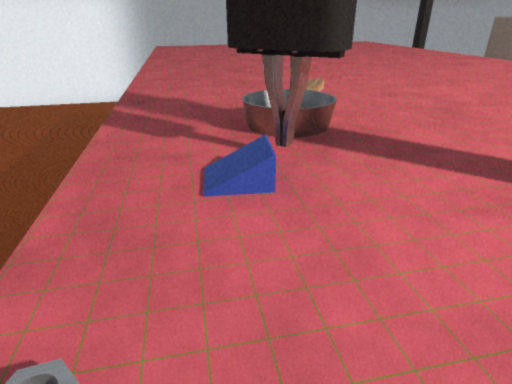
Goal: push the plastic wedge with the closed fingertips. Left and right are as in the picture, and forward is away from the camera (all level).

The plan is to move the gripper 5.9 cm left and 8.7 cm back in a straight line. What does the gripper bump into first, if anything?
The plastic wedge
